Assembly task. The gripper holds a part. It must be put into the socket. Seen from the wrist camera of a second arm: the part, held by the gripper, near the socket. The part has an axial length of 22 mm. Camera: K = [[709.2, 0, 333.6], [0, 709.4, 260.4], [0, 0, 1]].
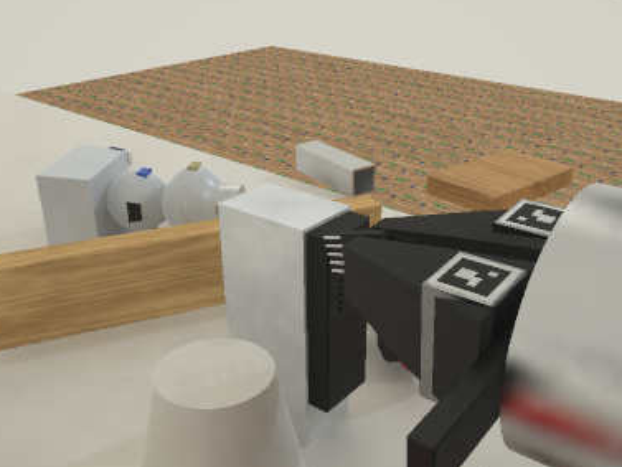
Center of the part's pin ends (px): [328, 254]
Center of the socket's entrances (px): [340, 295]
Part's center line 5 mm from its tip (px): [341, 254]
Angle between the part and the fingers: 16.4°
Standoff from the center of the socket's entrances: 0.006 m
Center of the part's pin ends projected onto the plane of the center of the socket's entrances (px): [313, 249]
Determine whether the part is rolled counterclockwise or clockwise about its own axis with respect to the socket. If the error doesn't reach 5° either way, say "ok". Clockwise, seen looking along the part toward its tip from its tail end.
ok
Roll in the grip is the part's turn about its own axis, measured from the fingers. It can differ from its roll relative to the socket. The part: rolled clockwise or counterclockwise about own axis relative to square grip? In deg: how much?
3.7° clockwise
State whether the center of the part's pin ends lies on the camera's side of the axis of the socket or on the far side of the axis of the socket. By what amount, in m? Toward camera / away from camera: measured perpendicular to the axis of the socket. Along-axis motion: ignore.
0.023 m to the camera's side
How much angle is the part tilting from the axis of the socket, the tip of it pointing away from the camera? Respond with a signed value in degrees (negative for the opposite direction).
12.4
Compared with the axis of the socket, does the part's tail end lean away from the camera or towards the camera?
Towards
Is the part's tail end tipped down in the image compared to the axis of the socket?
No
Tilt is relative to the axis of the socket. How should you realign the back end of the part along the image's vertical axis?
Tilt it down
